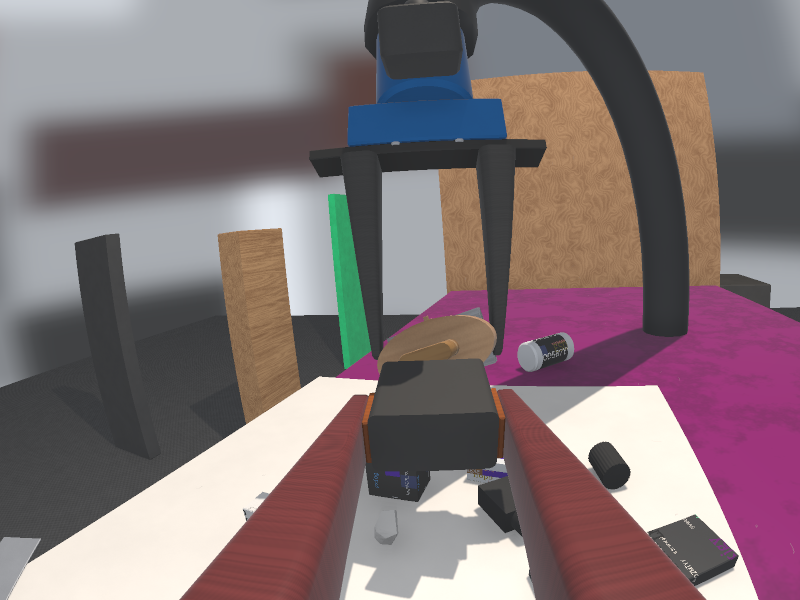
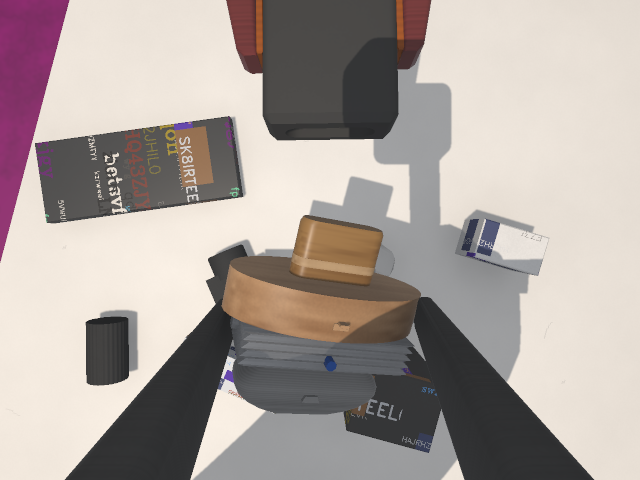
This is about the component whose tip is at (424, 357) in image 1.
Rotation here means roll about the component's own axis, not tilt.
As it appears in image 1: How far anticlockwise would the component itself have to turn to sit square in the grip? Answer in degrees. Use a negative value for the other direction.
-17

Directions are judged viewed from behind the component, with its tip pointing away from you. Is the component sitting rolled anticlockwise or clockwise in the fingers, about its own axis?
Clockwise

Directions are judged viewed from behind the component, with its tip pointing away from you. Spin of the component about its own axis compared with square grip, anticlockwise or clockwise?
Clockwise
